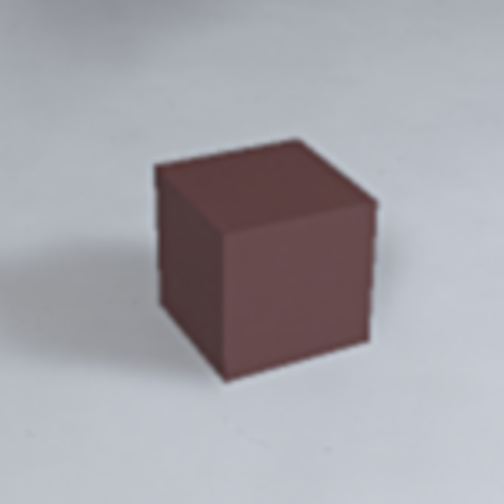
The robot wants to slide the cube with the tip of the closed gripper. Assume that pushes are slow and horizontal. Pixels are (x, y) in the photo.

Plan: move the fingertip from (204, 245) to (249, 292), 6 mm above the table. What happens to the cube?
It slides along with almost no turn.
